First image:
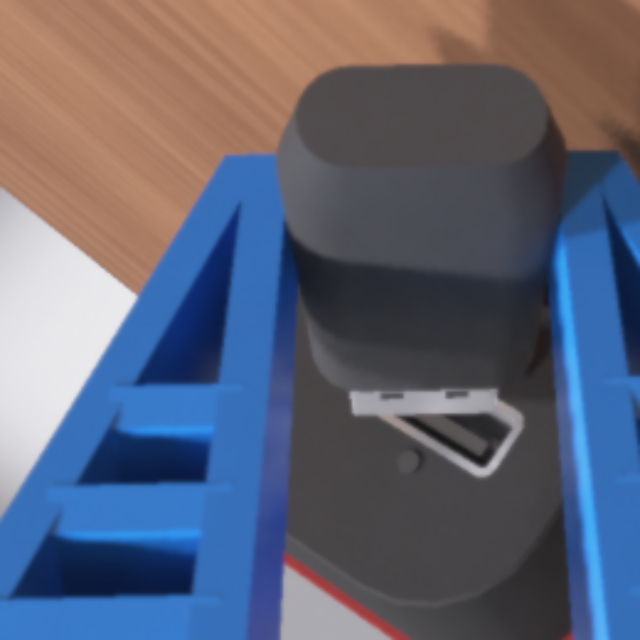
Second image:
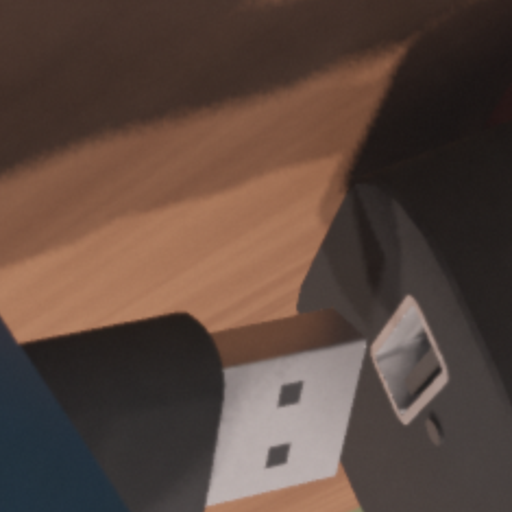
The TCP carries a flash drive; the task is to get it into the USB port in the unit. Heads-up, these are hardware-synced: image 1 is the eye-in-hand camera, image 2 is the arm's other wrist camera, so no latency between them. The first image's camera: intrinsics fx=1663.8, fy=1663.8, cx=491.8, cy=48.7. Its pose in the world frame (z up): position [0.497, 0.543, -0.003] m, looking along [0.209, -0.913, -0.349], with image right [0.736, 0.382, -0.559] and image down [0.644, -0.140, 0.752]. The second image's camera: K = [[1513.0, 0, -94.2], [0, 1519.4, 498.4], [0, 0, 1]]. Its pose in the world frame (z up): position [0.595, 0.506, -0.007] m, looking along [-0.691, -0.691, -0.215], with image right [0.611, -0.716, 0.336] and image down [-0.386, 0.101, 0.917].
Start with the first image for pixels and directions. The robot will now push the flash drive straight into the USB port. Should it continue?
No. Tilt the flash drive's tail end 17° to the left and 7° toward the top of the picture, pivoting on its leading end. Turn it 36° clockwise, as seen from its tail end. Then push it straight in.
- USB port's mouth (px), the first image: x=444, y=412
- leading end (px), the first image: x=424, y=388
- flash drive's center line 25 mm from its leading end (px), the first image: x=423, y=286
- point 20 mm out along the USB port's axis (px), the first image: x=371, y=312
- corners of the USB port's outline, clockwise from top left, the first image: x=406, y=356, x=518, y=421, x=484, y=470, x=373, y=403
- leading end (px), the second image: x=336, y=392
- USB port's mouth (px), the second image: x=407, y=362
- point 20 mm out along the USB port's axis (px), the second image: x=147, y=459
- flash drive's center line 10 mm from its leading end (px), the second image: x=214, y=419
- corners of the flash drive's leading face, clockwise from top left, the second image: x=334, y=305, x=370, y=337, x=337, y=476, x=304, y=442
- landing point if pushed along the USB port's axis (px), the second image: x=408, y=365
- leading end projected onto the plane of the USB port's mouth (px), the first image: x=443, y=414
